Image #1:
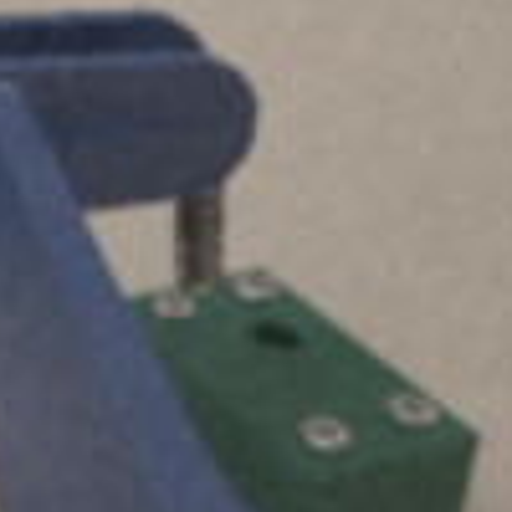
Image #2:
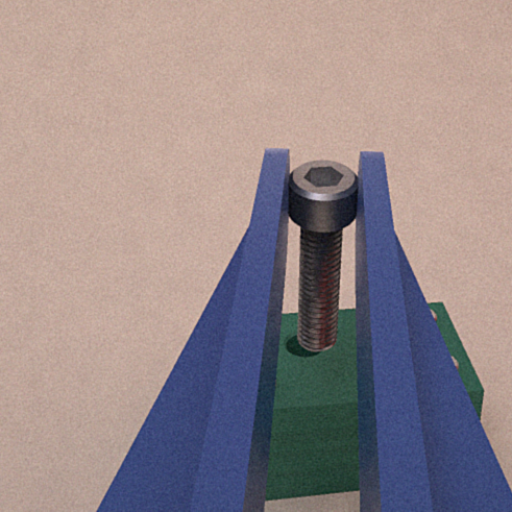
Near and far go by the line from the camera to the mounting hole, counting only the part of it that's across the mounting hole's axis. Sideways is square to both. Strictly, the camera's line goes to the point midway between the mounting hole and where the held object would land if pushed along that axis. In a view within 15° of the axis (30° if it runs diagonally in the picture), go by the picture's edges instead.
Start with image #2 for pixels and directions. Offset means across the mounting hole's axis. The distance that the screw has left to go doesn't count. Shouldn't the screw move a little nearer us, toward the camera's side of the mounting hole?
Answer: No
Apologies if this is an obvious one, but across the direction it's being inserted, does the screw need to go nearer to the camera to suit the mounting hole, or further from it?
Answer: further
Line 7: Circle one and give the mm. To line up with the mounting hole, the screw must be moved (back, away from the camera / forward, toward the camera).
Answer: Back, away from the camera, 13 mm
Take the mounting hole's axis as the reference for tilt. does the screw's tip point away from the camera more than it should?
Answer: yes
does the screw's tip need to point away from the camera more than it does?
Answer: no
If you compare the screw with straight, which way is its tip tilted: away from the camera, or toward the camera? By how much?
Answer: Away from the camera, 6 degrees
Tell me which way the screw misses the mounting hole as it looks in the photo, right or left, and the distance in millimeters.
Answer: Right, 2 millimeters
